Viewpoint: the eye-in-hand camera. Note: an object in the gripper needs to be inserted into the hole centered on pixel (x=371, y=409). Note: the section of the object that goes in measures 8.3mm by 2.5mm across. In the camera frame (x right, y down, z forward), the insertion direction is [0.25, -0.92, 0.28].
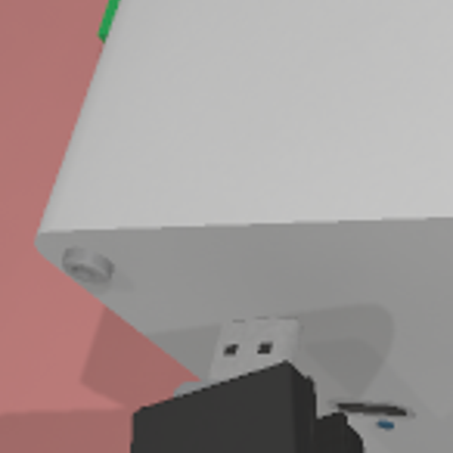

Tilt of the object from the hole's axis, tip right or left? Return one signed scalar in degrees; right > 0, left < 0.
-2
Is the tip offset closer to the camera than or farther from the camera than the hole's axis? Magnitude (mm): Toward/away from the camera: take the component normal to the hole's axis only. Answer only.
28.5 mm closer
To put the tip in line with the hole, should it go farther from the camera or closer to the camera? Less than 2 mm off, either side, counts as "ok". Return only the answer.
Farther
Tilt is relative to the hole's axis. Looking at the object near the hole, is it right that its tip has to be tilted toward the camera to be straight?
Yes
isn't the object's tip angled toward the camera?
no
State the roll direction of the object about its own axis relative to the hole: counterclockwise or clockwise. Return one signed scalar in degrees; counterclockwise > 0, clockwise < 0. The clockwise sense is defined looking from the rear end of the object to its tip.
1
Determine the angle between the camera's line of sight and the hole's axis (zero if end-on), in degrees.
71
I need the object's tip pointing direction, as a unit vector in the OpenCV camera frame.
[0.22, -0.90, 0.38]
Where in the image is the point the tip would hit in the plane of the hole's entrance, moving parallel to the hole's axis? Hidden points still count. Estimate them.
(275,281)
